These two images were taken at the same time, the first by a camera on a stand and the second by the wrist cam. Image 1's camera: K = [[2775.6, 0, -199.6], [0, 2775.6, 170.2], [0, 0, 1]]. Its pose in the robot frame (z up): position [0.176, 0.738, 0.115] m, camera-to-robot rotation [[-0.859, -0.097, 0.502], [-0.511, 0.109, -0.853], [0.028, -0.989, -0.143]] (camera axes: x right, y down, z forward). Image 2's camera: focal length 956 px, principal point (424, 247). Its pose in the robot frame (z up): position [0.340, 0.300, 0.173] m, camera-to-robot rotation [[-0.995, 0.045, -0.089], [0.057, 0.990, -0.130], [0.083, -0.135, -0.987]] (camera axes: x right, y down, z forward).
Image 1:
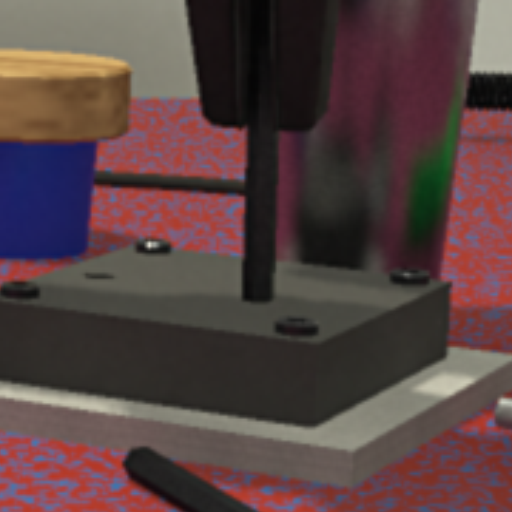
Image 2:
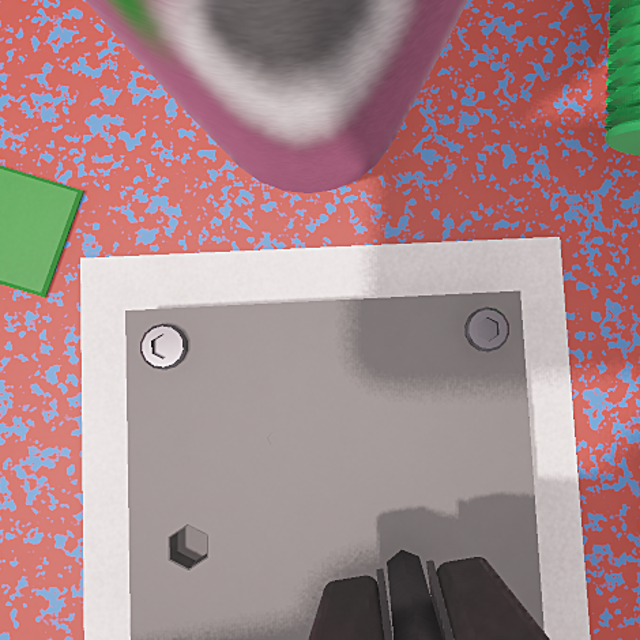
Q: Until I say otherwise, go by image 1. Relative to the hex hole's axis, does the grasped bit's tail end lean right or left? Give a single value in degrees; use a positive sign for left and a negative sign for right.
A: 1
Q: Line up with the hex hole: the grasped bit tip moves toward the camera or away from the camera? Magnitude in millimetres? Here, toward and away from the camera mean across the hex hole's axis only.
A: Away, 16.1 mm
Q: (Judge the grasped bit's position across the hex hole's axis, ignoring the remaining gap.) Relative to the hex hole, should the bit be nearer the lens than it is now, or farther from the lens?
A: Farther
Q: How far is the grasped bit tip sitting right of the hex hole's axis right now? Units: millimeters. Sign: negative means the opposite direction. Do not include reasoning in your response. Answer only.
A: 25.7
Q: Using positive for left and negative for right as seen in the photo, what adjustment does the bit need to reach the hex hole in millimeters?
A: +25.7 mm
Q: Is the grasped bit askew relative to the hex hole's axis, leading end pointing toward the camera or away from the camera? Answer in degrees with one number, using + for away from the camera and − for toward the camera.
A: -1
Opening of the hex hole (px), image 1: (99, 275)
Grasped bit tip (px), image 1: (257, 300)
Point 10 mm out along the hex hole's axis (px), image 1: (101, 216)
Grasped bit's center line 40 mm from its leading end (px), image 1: (265, 49)
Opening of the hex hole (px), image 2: (188, 547)
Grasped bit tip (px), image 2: (404, 568)
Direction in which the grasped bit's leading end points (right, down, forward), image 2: [-0.06, 0.15, 0.99]
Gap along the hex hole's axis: 0.2 mm
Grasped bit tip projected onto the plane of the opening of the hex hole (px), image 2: (404, 568)
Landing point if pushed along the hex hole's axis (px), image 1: (257, 302)
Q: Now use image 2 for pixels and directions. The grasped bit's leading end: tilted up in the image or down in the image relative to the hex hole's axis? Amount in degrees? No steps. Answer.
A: Down, 1°
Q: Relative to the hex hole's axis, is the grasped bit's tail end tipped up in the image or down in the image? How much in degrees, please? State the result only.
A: Up, 1°
